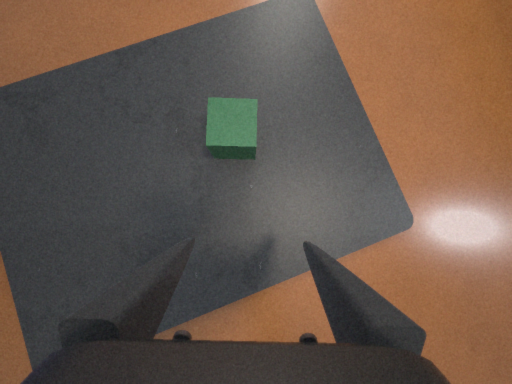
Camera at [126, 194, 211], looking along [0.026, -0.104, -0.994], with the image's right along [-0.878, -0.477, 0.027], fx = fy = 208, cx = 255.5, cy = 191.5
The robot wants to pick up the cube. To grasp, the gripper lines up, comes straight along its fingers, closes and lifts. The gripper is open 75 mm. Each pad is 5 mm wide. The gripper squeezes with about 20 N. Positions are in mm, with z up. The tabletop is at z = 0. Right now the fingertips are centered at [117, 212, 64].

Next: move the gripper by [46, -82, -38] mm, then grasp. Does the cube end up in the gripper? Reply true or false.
true

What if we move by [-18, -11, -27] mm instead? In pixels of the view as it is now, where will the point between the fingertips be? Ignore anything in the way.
[275, 236]
